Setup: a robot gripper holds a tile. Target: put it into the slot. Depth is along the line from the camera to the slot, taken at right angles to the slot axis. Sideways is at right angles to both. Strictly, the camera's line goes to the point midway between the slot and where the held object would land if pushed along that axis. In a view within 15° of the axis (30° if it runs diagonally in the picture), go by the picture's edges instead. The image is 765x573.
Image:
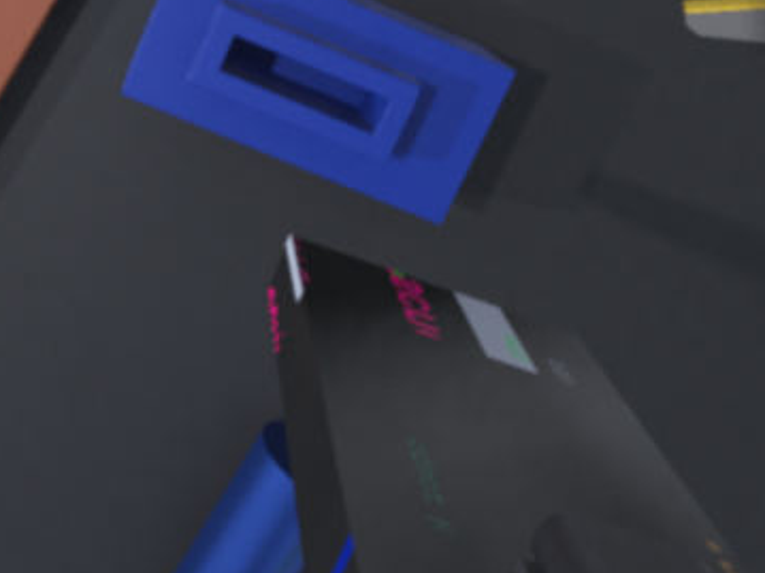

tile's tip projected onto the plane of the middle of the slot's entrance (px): [317, 92]
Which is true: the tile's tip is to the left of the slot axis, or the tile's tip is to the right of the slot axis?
right
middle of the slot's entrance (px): [305, 85]
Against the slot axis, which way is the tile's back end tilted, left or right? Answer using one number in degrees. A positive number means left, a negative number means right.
1
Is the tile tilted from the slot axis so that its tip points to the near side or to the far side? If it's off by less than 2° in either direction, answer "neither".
neither
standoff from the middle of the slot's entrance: 89 mm
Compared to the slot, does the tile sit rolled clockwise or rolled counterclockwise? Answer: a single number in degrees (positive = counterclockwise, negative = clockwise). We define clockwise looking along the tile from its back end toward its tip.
3
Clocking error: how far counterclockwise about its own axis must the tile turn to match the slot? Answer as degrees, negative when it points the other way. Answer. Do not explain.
-3
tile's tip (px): [422, 311]
